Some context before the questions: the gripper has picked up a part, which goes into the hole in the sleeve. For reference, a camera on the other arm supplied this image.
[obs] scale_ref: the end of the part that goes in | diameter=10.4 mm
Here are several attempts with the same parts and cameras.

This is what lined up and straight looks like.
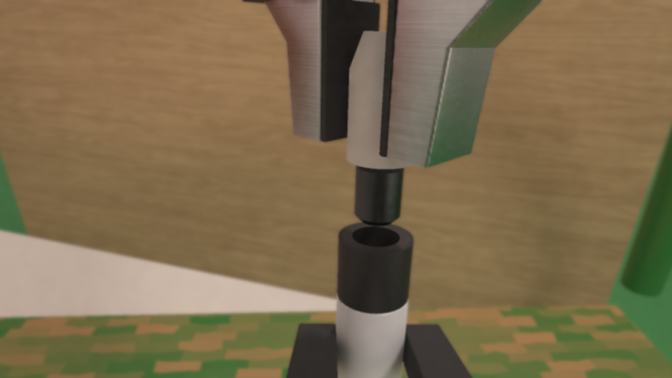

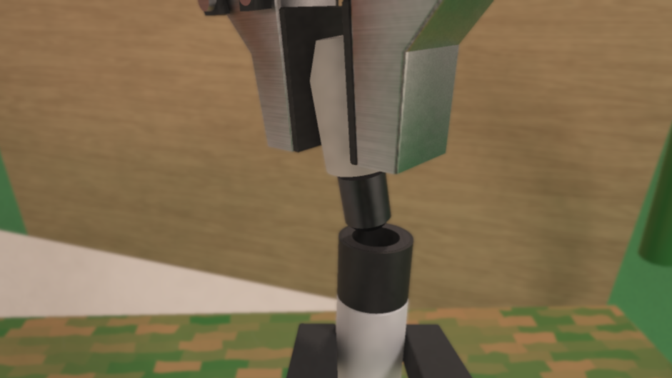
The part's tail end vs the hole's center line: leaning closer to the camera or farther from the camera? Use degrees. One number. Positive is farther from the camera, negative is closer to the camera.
-3

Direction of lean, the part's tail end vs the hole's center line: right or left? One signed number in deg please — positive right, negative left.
-10

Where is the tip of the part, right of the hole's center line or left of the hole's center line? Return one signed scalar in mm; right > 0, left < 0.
-1.7

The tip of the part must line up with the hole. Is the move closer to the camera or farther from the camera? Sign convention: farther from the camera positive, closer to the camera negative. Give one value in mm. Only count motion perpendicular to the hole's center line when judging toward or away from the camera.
1.9
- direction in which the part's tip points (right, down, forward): [0.16, 0.91, 0.38]
